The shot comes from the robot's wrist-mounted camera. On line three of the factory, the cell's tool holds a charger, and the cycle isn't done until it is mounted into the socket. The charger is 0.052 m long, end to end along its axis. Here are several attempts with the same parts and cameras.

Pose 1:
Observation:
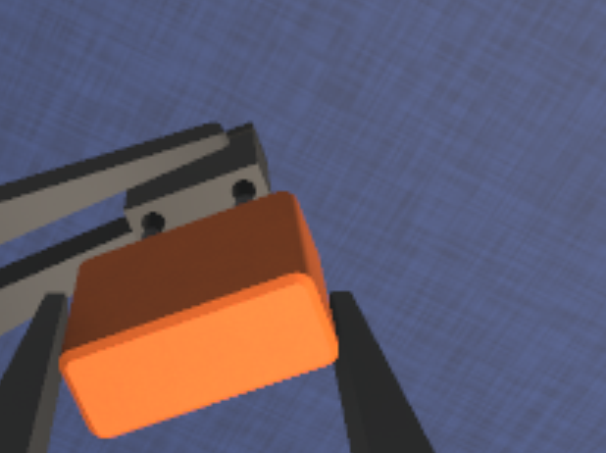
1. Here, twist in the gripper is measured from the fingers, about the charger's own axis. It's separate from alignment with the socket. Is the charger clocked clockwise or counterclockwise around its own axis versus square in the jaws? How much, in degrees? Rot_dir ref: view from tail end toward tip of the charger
counterclockwise, 20.9 degrees

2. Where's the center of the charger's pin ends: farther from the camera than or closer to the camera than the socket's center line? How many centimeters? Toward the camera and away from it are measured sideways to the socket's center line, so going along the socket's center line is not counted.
farther, 0.01 cm
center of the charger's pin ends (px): (198, 220)

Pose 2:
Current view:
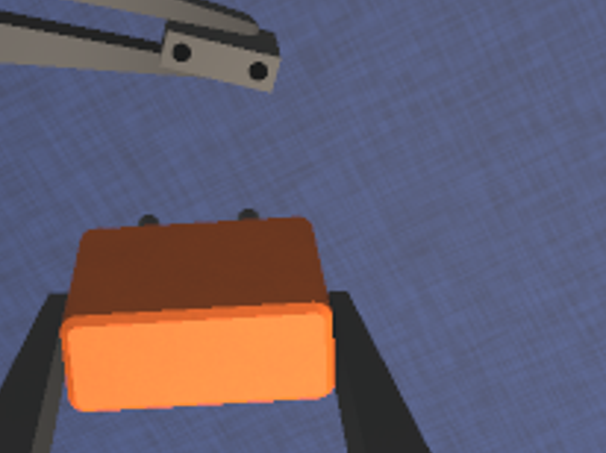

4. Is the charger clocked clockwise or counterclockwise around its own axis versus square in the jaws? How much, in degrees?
counterclockwise, 3.4 degrees

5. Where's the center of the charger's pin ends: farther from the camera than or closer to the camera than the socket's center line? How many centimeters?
farther, 1.23 cm
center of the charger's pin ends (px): (198, 220)

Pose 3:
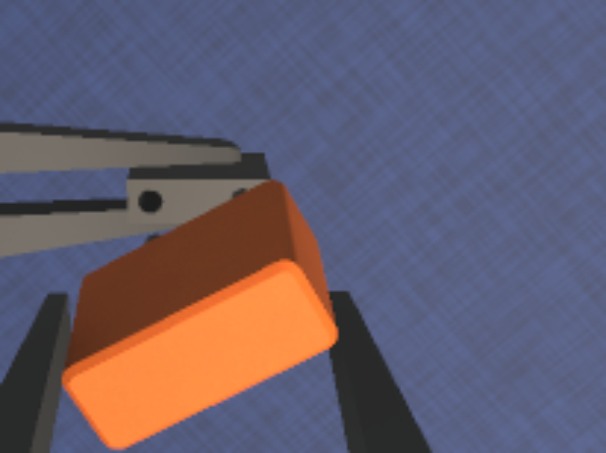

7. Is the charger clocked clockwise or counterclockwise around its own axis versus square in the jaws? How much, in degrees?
counterclockwise, 29.3 degrees

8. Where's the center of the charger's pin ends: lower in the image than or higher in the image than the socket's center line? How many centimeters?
lower, 0.24 cm
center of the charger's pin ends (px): (198, 220)

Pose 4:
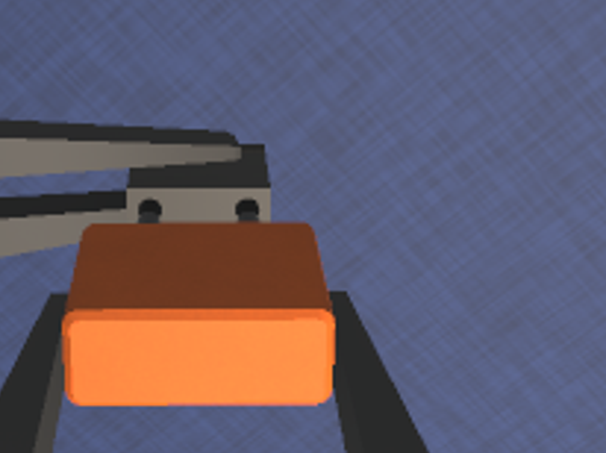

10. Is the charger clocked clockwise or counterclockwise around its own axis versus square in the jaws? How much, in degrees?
0.0 degrees

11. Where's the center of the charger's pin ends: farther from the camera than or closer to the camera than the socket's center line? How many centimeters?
0.00 cm
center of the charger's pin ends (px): (198, 220)
